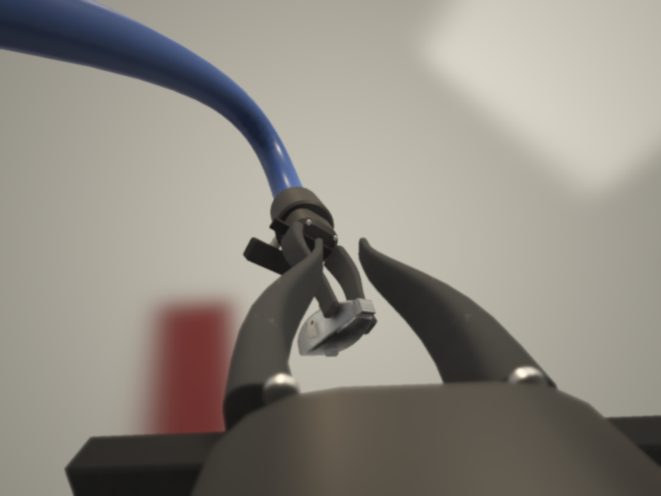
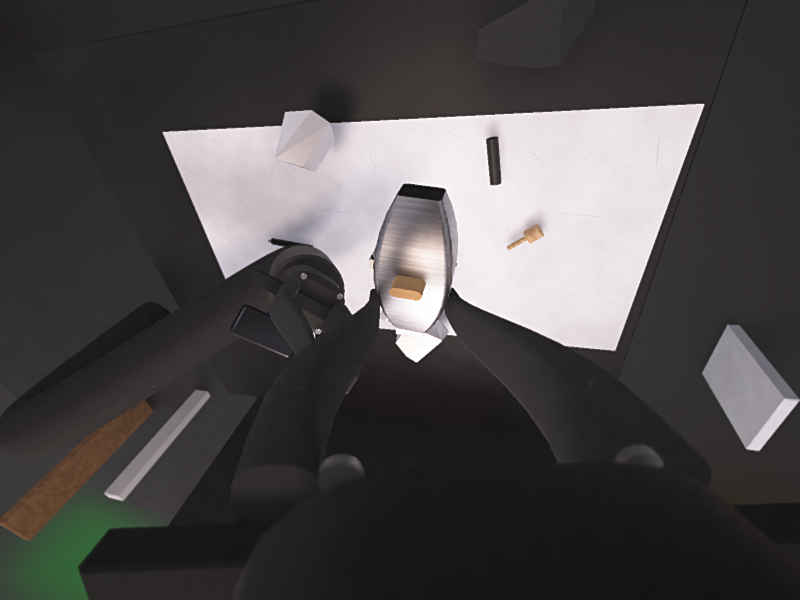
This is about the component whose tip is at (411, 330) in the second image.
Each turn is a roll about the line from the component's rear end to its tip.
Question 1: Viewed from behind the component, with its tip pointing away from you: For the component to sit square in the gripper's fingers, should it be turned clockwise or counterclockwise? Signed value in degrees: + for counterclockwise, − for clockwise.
16
